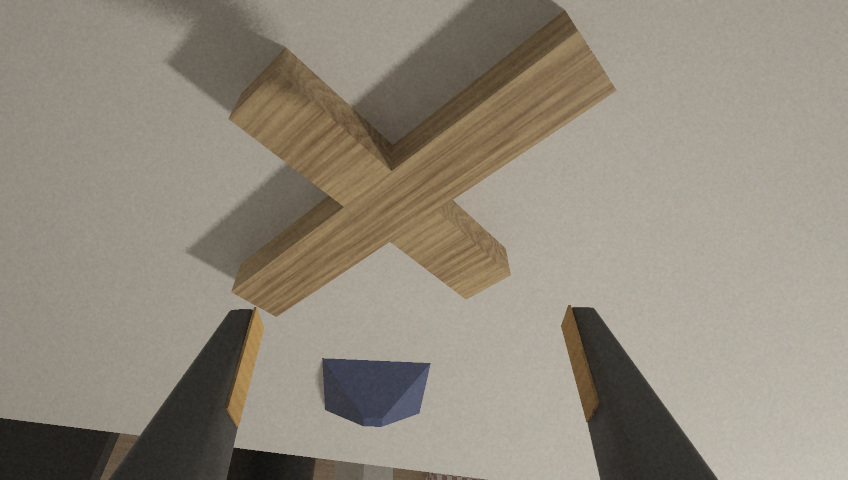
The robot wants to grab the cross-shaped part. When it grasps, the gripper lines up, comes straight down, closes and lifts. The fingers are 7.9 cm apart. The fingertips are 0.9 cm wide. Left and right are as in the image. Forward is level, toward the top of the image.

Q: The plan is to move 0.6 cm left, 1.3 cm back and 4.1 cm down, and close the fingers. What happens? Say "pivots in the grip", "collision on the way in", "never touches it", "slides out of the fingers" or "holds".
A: never touches it

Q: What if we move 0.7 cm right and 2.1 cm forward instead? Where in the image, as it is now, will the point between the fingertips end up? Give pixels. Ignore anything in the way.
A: (441, 261)

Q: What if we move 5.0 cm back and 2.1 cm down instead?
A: (414, 353)

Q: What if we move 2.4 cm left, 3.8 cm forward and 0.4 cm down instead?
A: (297, 194)

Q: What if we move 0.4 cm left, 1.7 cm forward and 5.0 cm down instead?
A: (399, 151)
